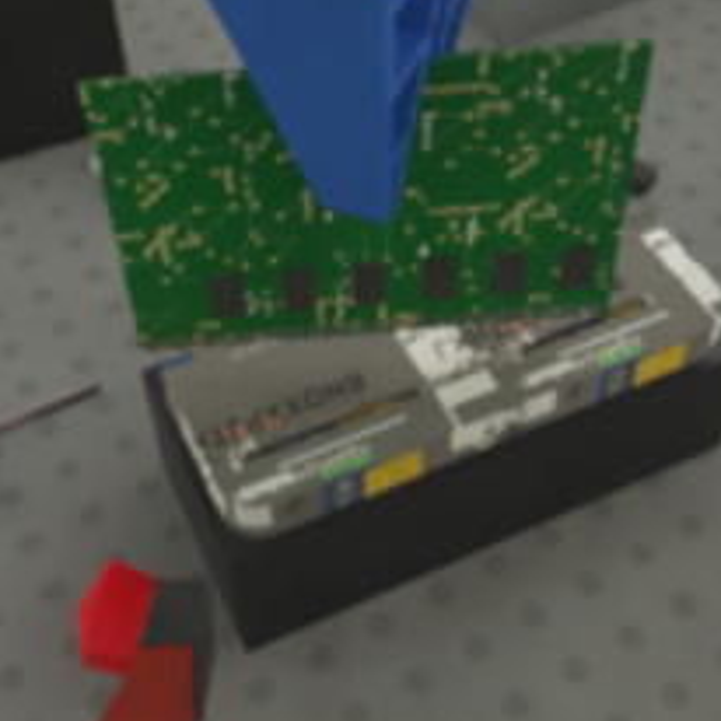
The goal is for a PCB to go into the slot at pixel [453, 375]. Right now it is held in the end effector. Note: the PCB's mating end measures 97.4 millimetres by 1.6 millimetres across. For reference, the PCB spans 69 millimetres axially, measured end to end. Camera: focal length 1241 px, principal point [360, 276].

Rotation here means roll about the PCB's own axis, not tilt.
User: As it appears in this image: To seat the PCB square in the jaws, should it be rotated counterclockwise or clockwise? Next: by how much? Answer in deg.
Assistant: 27° clockwise
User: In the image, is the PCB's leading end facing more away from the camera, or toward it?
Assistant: Away
